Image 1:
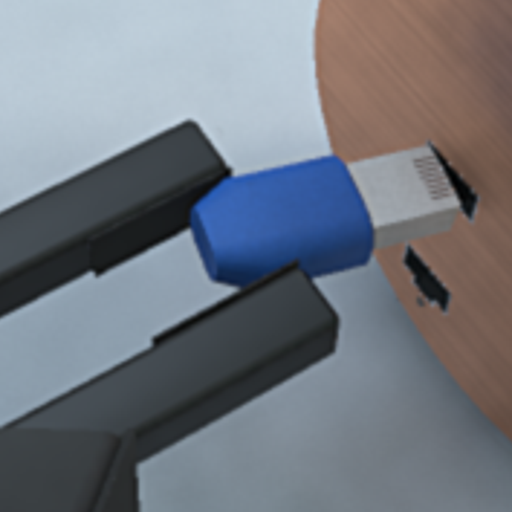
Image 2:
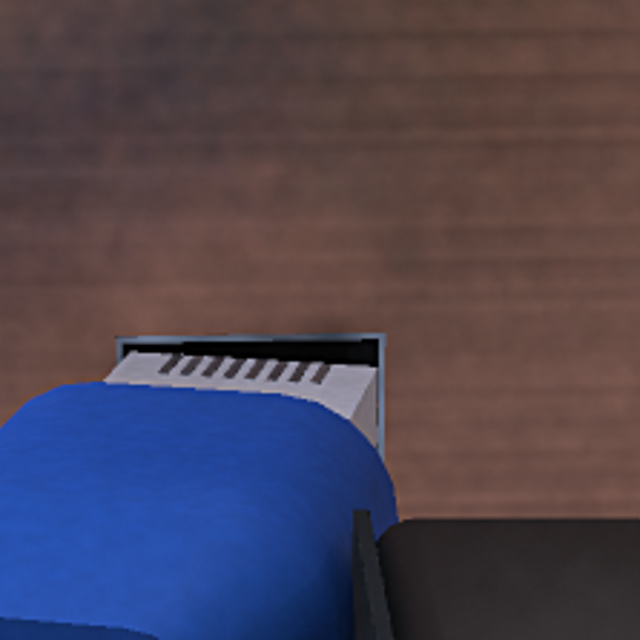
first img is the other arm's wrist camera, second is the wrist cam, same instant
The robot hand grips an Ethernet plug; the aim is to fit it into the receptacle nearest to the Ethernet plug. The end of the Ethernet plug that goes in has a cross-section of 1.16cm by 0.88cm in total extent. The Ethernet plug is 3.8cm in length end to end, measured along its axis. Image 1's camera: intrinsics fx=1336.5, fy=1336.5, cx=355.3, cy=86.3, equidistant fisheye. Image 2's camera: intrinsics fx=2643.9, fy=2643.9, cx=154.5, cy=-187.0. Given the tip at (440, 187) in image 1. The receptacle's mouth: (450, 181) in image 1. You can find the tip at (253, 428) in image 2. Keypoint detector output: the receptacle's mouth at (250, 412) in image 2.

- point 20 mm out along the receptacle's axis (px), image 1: (344, 244)
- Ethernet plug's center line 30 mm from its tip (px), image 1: (256, 232)
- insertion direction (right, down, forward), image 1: [0.81, -0.43, 0.40]
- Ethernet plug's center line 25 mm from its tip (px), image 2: (136, 602)
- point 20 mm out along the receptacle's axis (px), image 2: (281, 602)
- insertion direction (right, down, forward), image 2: [-0.03, -0.15, 0.99]
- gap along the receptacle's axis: 1.8 mm
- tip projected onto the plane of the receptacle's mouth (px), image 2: (250, 413)
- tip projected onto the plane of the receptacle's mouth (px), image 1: (450, 181)
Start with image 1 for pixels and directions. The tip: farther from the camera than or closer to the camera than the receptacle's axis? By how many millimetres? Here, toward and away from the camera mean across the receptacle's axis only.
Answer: farther, 0.1 mm
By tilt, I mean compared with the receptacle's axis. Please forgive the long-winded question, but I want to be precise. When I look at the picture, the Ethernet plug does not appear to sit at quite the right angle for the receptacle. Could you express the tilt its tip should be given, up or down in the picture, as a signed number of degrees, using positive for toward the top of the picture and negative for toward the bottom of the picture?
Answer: +15°
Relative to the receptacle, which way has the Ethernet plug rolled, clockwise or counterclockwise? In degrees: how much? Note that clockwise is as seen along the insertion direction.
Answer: 0°
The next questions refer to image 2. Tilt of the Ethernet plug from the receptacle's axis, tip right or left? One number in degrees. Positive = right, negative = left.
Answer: 12
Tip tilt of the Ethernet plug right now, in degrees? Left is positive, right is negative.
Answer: -12°
